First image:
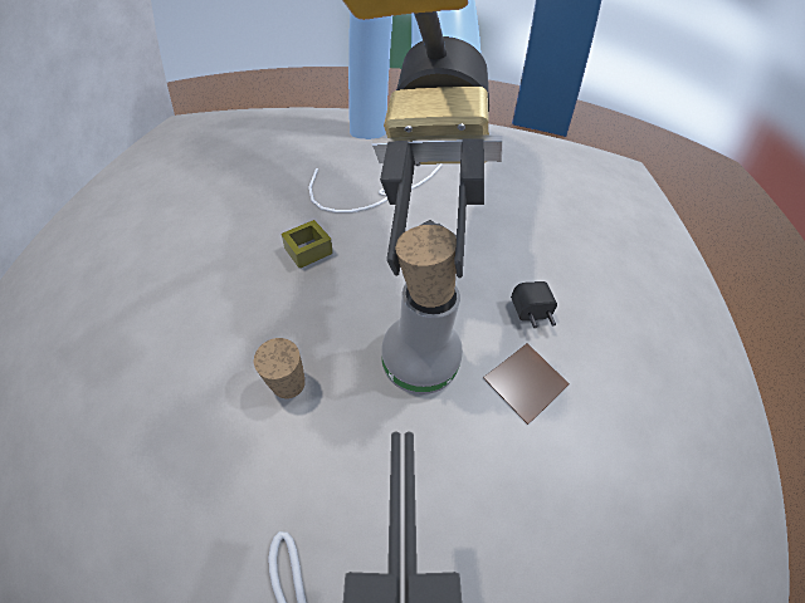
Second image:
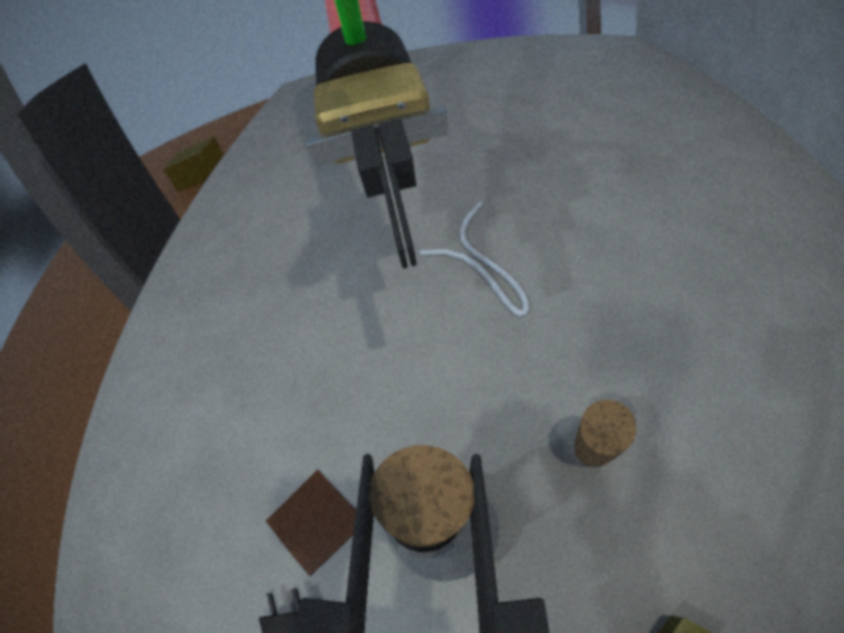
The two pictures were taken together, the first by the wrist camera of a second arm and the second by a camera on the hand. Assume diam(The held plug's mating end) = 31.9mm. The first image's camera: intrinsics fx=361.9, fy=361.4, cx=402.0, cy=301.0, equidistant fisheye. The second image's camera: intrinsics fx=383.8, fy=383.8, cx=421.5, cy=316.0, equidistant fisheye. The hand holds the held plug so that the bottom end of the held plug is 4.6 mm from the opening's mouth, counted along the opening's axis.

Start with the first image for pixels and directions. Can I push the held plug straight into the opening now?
No. Swing the held plug's back end 11° to the right, pivoting on its leading end. Then slide it straight in.
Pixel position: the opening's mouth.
(431,294)
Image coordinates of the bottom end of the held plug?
(432,289)
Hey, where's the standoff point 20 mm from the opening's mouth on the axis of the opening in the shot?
(435,271)
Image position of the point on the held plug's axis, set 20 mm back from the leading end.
(429,266)
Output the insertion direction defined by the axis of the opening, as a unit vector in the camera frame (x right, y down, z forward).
[-0.05, 0.64, 0.77]
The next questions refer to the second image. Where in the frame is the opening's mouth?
(424,515)
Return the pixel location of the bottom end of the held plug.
(421,513)
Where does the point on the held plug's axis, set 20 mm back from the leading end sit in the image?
(421,504)
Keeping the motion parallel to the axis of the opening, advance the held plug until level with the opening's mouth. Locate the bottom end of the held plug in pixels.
(424,514)
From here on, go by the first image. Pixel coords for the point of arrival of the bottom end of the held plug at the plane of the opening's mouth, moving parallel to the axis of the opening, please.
(431,294)
